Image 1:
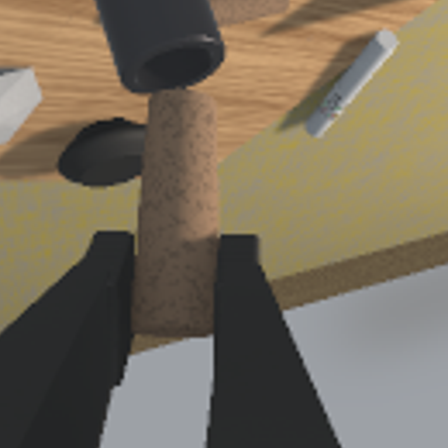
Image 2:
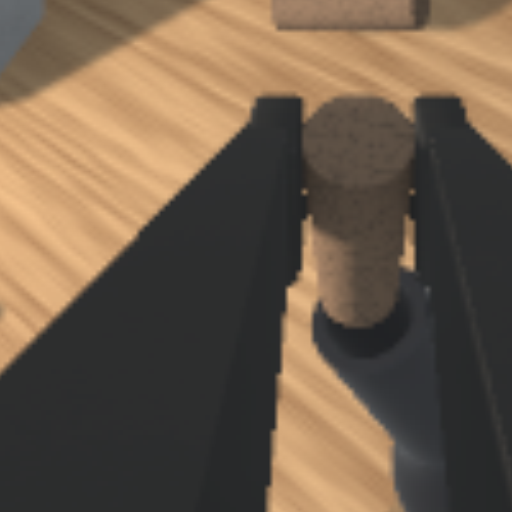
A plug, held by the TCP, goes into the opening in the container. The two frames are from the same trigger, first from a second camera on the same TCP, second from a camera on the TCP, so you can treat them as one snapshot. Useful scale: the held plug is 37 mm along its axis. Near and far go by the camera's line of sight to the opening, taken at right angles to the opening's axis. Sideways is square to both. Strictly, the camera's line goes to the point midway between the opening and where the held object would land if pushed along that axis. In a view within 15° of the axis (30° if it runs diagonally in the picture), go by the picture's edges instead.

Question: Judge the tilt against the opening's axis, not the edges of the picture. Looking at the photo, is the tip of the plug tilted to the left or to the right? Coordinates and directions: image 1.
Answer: To the right.
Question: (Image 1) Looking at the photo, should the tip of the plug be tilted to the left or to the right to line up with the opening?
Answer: To the left.
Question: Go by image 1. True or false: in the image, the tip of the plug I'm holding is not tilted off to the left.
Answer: True
